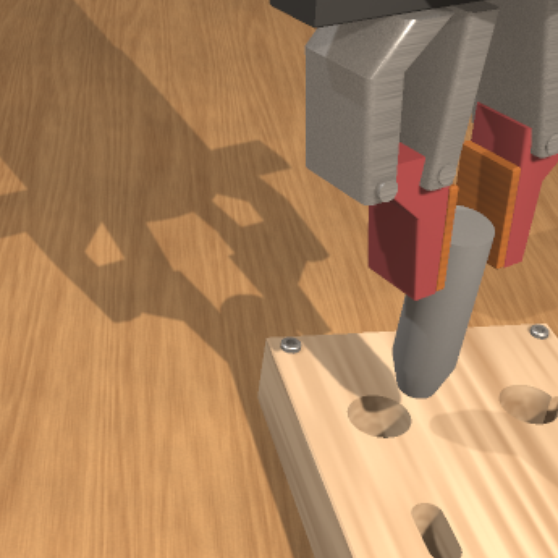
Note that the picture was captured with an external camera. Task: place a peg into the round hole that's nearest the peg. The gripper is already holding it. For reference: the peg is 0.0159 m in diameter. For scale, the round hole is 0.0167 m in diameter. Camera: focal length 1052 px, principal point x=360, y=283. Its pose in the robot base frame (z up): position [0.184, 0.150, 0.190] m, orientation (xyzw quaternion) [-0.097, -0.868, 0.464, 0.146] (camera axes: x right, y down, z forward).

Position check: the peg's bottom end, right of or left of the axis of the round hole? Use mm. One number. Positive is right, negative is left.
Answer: +7.3
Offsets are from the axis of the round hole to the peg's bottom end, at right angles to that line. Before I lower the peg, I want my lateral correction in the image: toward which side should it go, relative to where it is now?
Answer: The left.
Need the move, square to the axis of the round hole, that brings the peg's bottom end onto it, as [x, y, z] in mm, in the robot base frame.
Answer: [6.0, -4.1, 0.0]
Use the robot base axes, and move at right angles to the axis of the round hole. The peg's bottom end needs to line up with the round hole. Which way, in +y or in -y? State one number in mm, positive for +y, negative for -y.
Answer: -4.1
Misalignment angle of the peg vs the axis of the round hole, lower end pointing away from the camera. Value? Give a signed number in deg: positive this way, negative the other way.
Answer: +5
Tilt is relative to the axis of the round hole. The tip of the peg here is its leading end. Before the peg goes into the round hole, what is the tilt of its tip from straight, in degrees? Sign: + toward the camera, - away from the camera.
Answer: -5°
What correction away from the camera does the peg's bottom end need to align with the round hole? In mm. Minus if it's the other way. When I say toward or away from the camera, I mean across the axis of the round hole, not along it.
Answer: +0.8
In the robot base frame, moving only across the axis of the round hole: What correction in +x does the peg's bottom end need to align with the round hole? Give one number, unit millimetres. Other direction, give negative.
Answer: +6.0
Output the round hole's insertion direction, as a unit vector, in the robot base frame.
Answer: [0.00, 0.00, -1.00]
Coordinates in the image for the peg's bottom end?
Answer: x=416, y=384
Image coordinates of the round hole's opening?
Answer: x=379, y=416
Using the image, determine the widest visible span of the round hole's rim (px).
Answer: 65 px
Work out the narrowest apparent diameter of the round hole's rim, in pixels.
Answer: 41 px
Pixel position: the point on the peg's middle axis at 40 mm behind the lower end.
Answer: x=451, y=255
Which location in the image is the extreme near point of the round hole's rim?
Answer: x=374, y=436
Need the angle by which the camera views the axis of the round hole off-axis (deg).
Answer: 51 degrees
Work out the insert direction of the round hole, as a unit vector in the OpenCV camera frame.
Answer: [-0.16, 0.83, 0.53]
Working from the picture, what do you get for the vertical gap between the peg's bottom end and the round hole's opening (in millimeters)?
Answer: 13.1 mm
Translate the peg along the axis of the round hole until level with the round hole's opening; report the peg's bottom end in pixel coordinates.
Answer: x=406, y=424
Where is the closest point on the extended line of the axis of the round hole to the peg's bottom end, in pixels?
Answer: x=388, y=375
